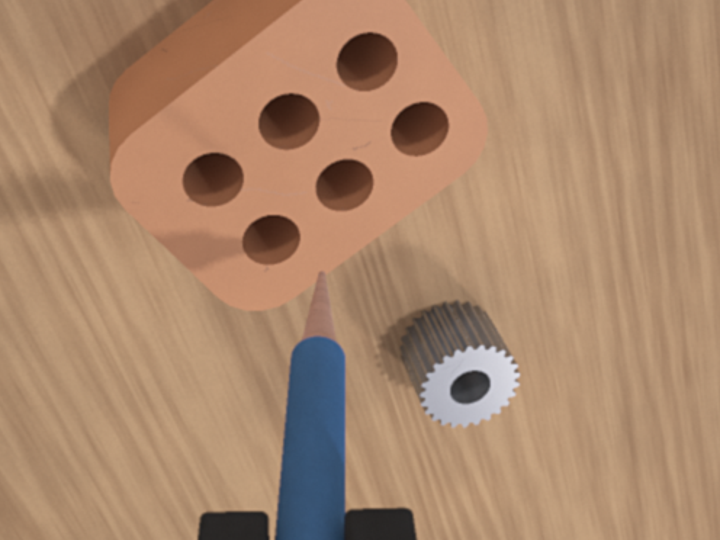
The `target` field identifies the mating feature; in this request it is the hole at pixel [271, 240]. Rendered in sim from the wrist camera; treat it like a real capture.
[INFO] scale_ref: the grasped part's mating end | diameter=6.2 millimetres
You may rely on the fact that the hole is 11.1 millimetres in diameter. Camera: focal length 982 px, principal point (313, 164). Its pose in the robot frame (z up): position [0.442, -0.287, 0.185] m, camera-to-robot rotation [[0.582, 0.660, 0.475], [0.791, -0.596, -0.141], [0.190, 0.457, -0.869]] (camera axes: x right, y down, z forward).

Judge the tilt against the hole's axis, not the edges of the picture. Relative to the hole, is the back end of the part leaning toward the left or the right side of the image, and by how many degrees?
Toward the left side, 11 degrees
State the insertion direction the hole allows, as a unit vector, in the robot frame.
[0.00, 0.00, -1.00]
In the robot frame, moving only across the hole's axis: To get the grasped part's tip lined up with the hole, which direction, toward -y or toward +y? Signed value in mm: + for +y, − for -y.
-5.9
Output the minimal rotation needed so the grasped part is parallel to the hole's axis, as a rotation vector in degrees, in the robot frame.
[-7, 11, 0]
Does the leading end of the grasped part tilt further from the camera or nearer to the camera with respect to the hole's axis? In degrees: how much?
8 deg further
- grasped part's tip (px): (321, 274)
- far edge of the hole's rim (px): (279, 263)
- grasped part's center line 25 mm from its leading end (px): (318, 355)
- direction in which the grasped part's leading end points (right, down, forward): [0.03, -0.39, 0.92]
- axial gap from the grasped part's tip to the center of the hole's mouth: 13.4 mm
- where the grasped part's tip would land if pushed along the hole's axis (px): (307, 234)
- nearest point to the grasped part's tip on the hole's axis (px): (283, 280)
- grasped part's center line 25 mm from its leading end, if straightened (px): (353, 363)
